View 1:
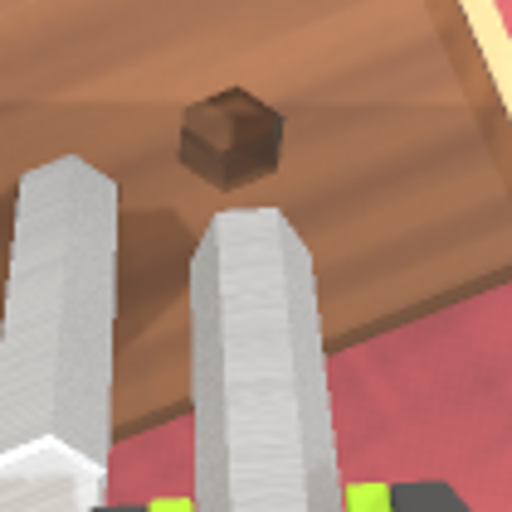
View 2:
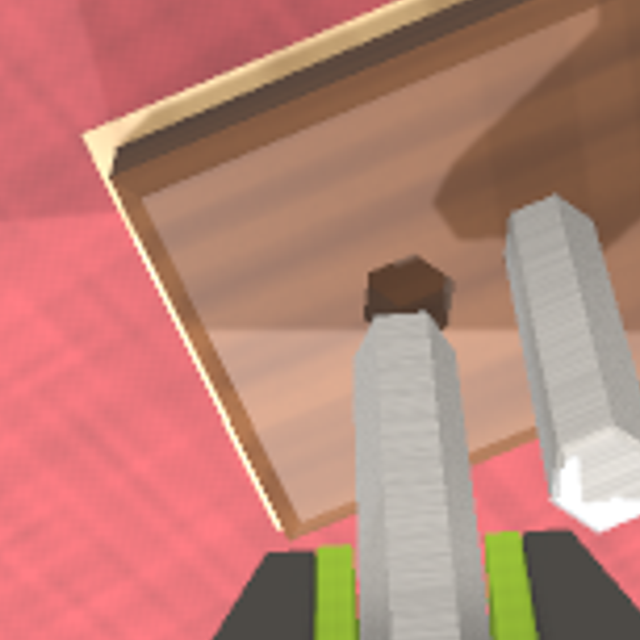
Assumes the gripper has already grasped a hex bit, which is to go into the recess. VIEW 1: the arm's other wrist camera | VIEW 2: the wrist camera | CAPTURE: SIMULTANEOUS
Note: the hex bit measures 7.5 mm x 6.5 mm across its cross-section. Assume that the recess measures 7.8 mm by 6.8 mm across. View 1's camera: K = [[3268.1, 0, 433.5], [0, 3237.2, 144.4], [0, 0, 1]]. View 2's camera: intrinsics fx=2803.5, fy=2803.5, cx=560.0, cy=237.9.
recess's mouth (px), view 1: [231, 139]
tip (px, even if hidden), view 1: [250, 255]
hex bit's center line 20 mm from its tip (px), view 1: [259, 378]
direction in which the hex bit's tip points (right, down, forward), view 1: [-0.08, -0.32, 0.94]
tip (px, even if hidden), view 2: [404, 353]
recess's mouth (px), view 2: [408, 299]
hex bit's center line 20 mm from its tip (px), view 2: [412, 462]
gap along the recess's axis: 17 mm
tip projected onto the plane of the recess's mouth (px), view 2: [398, 275]
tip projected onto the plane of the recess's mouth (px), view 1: [243, 167]
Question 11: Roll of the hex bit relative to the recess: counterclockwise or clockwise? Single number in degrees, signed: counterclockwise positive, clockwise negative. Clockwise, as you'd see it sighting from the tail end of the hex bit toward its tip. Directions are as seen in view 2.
-19
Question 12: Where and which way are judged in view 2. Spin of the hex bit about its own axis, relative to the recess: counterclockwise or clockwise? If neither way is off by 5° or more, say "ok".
clockwise
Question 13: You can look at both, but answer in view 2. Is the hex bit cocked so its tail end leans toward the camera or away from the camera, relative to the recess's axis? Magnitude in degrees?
0°
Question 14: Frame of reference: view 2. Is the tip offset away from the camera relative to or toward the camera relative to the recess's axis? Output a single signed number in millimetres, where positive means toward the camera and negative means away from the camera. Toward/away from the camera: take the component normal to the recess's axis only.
2
